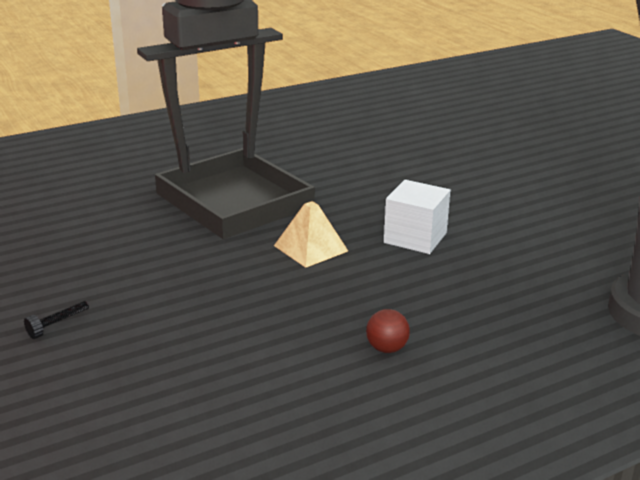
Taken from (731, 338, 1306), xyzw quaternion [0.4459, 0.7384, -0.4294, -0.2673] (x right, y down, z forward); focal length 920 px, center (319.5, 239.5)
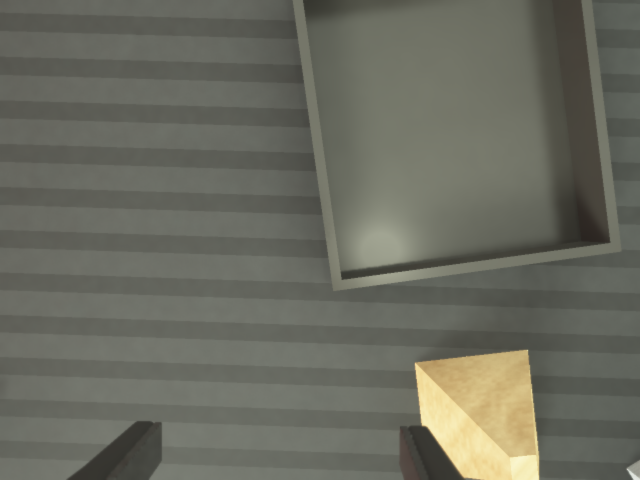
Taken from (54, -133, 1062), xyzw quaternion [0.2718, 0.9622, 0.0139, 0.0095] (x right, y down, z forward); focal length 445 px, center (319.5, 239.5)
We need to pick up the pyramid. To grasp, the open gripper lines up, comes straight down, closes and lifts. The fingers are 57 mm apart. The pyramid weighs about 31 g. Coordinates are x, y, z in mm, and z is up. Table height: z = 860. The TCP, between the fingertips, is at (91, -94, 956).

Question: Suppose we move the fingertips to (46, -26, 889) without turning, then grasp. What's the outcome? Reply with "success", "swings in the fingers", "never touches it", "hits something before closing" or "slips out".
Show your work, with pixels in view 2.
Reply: Open fingertips: (411, 446) and (557, 449)
Their height above the table: 29 mm
Way in: clear.
The fingers overlap it by 19 mm from their tips.
Width at the pads: 25 mm
Once gripped, the pads press on it about 25° from head-on.
Weight: about 31 g
Center of mass: (488, 425), 3 mm horizontally from the middle of where it's gripped
The pads can hold that.
Answer: success
